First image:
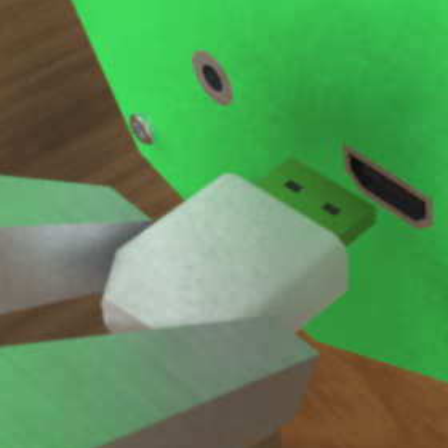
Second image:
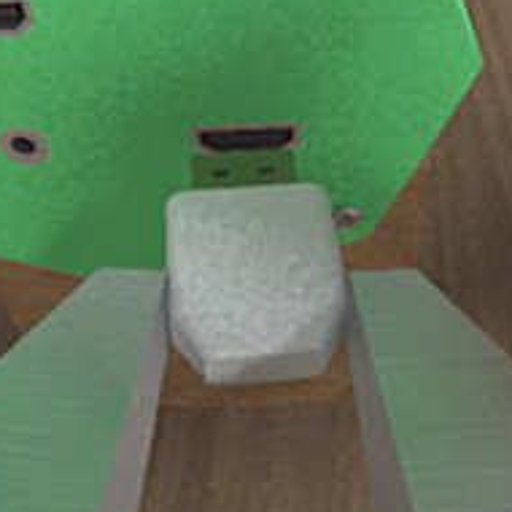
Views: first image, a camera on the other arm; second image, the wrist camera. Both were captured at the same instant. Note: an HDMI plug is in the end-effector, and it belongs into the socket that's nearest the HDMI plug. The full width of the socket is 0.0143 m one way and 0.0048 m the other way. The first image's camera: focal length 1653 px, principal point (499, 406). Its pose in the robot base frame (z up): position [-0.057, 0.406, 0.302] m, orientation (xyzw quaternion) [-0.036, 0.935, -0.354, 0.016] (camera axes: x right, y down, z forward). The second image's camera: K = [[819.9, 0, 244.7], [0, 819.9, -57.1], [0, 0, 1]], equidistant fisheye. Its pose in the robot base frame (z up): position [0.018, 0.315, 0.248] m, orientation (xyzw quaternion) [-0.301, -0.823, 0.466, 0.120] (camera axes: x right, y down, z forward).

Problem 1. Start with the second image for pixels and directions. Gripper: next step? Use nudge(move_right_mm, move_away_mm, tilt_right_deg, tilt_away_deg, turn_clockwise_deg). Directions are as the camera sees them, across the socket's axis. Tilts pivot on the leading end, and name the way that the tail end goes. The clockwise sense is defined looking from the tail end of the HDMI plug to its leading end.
nudge(0.7, 5.0, -6, 3, -4)
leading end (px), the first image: (334, 194)
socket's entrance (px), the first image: (387, 190)
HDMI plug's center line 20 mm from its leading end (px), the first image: (225, 278)
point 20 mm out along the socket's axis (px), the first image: (273, 268)
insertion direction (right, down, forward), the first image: [0.68, -0.55, 0.48]
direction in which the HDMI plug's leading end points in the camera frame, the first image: [0.60, -0.58, 0.56]
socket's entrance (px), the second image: (246, 140)
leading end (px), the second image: (241, 161)
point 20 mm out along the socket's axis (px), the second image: (244, 246)
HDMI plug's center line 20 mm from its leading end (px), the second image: (254, 275)
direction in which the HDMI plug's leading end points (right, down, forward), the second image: [-0.09, -0.50, 0.86]
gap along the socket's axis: 9 mm
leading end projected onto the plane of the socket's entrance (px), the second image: (242, 117)
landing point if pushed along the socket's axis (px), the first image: (384, 160)

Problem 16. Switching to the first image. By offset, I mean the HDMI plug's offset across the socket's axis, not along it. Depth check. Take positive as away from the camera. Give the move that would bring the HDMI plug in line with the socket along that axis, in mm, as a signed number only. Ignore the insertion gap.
+4

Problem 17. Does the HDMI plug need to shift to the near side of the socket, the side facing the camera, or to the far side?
far

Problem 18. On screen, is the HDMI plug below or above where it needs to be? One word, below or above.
above

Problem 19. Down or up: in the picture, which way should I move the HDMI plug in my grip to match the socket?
down
